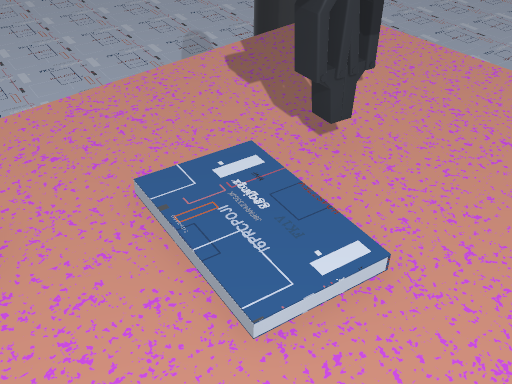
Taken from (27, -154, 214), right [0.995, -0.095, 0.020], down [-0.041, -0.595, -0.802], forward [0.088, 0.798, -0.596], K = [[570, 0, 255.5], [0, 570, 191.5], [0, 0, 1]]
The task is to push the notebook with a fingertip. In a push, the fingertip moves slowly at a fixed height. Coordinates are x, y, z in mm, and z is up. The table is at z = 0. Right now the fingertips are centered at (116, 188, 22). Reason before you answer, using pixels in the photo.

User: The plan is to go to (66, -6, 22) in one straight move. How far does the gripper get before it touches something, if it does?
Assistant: Path of the gripper's tip: (331, 114) to (304, 346)
Height above the table: 22 mm to 22 mm
Nothing is in the way.
Answer: All the way
